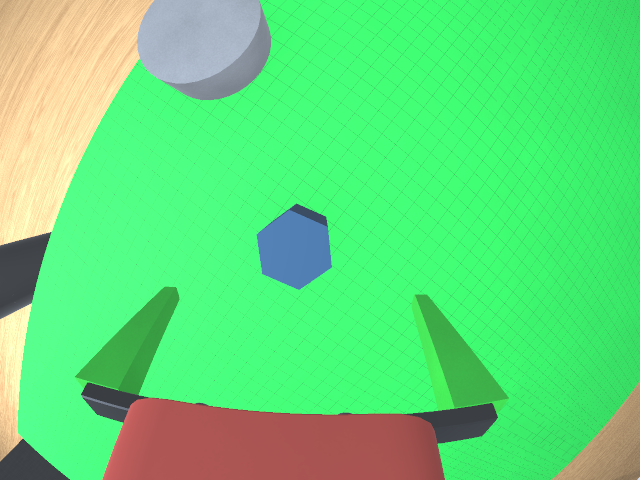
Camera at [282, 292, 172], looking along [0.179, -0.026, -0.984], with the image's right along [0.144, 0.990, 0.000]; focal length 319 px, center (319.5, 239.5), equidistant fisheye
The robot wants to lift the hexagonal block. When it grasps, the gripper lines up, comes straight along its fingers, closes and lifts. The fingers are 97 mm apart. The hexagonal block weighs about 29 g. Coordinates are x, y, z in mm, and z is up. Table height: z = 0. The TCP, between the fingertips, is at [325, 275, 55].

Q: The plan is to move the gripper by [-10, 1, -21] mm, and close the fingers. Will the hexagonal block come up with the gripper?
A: Yes.

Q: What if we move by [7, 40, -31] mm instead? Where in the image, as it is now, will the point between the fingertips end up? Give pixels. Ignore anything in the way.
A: [379, 277]

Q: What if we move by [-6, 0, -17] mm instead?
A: [293, 272]

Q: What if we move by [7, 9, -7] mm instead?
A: [317, 305]

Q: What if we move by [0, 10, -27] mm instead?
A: [317, 275]
